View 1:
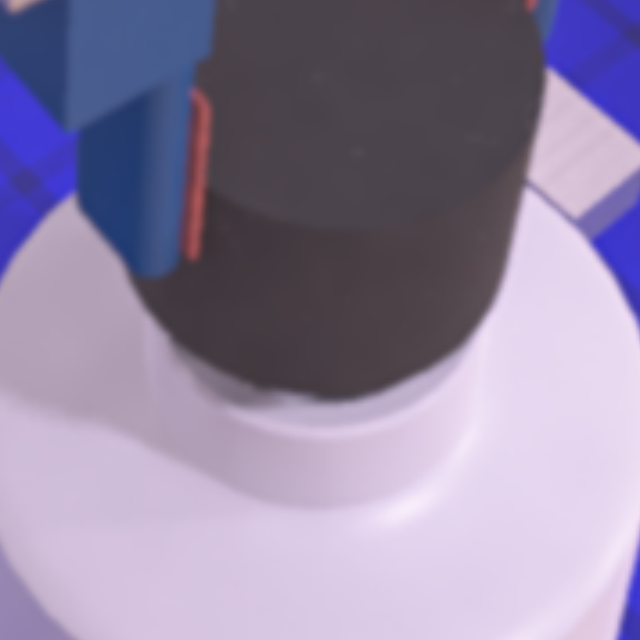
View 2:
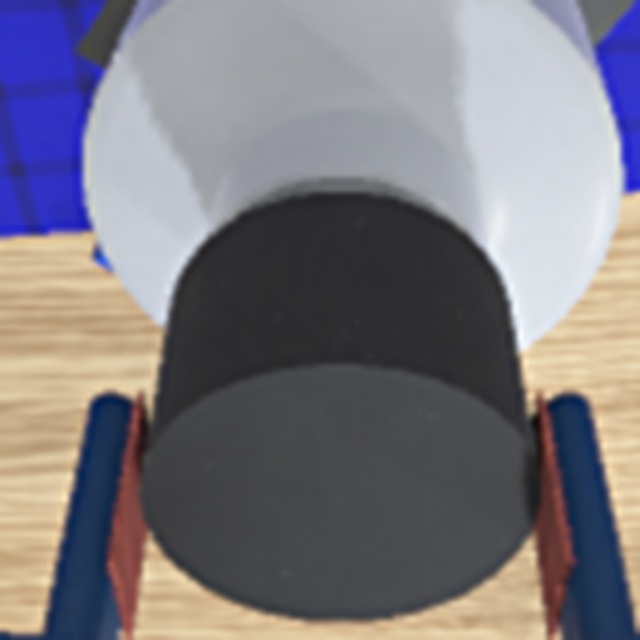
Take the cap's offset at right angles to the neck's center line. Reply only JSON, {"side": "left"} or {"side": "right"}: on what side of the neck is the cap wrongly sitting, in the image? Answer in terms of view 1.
{"side": "left"}
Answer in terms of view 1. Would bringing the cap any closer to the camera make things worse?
No
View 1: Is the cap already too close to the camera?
No
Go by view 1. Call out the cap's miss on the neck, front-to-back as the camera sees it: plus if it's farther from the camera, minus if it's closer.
+0.9 mm
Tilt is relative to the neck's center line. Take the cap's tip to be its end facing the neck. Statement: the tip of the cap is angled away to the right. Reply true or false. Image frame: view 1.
false
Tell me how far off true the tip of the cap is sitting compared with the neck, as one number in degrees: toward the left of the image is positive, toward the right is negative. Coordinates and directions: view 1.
3°
